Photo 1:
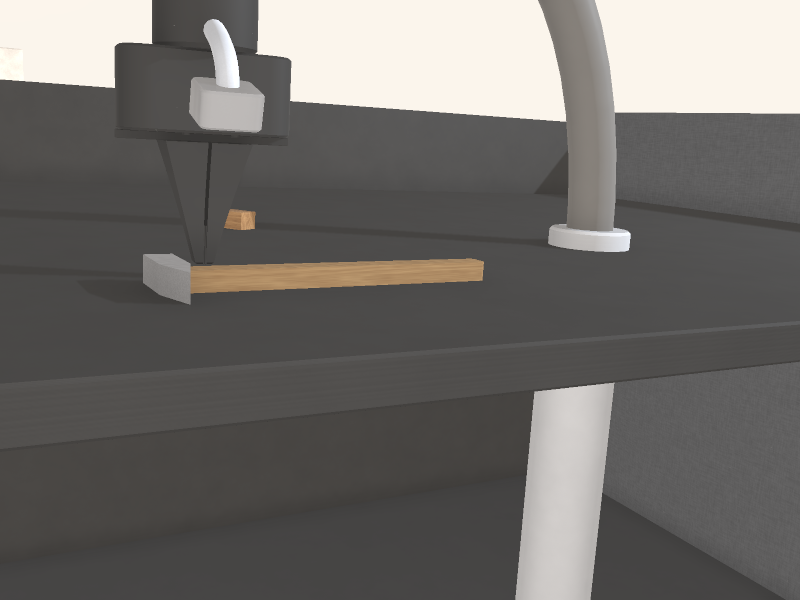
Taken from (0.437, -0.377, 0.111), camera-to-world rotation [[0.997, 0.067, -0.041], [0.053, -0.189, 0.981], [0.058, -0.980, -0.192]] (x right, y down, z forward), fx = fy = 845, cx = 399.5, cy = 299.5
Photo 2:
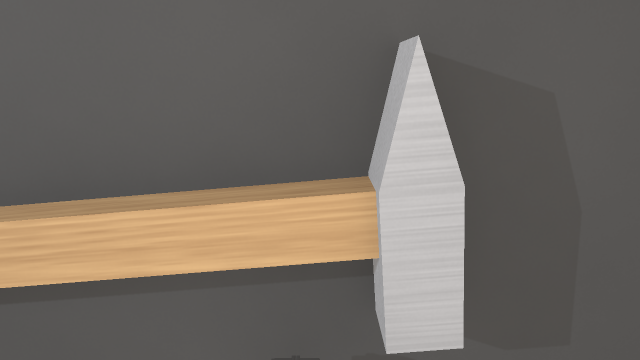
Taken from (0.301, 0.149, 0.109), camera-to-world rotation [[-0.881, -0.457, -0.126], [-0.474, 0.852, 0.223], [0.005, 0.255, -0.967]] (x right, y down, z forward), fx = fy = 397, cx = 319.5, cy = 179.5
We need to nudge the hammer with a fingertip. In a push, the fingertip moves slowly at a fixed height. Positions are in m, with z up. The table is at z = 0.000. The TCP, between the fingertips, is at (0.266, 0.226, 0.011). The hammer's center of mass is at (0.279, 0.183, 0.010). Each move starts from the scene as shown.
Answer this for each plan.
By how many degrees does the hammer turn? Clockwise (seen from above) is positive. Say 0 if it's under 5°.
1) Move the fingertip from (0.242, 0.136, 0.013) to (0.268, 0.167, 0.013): 0
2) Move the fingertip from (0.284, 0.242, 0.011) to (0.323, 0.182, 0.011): 34
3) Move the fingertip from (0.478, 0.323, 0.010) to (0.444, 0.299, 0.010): 0
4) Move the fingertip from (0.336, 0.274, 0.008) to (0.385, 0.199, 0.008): 28
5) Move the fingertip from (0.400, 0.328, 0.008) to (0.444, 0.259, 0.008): 12
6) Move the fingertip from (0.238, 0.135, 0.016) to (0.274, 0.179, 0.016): 0
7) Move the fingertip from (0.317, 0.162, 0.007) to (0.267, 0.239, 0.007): -63
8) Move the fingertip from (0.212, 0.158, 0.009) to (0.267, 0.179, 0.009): 0
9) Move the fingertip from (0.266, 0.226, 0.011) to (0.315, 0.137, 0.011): 50
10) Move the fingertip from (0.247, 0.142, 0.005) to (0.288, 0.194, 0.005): 0
